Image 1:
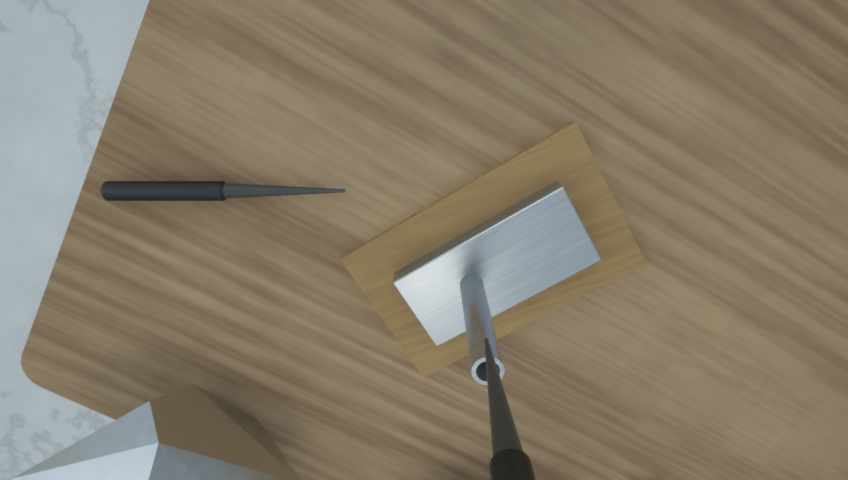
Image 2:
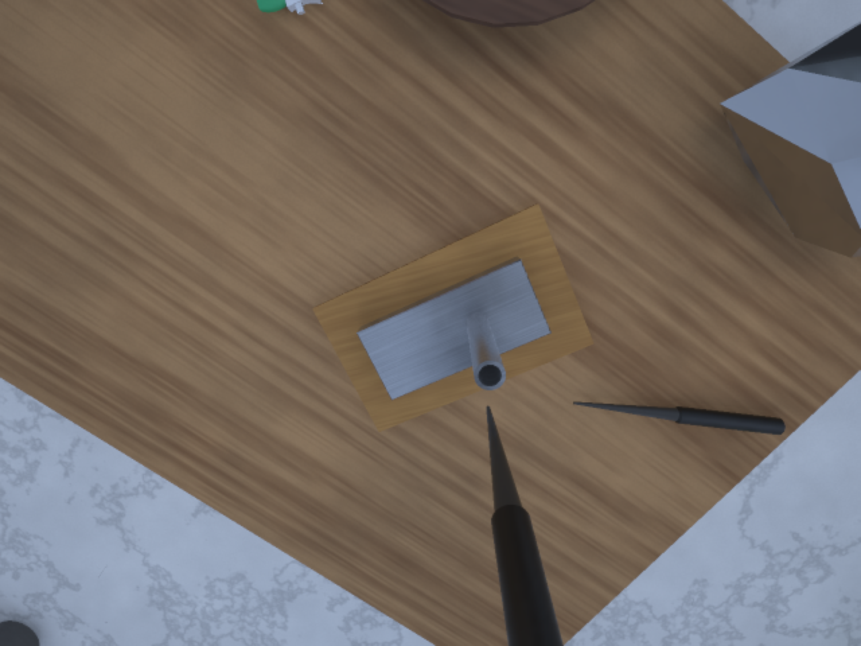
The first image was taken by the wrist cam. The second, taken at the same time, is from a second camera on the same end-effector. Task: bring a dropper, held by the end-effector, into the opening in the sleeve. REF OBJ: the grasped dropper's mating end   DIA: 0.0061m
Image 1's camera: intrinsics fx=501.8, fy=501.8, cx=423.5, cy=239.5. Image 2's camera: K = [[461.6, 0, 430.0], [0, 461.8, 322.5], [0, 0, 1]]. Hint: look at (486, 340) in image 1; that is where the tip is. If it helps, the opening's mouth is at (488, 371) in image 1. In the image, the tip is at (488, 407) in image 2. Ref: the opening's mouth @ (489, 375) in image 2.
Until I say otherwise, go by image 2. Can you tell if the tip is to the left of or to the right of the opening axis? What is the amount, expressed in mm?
2.5 mm left
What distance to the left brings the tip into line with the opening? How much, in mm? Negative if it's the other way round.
-2.5
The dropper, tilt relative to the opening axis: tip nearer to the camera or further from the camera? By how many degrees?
2° nearer
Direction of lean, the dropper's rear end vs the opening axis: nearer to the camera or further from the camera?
Further
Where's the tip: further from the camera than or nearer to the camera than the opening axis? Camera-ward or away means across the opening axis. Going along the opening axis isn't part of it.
Further
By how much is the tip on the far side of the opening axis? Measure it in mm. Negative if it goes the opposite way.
9.9
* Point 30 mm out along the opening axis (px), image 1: (502, 447)
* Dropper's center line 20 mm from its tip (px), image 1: (494, 380)
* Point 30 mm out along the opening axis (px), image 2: (501, 423)
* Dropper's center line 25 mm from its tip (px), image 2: (497, 455)
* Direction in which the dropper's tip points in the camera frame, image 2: [0.03, -0.29, 0.96]
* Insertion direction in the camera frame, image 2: [0.04, -0.26, 0.97]
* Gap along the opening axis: 0.2 mm
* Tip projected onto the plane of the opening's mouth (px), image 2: (488, 407)
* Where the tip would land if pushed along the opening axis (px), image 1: (486, 339)
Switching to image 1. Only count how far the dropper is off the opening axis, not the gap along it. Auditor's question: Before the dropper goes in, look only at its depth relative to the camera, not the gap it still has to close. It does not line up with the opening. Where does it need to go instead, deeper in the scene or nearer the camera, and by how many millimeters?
Deeper in the scene, 10.1 mm
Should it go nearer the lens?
No
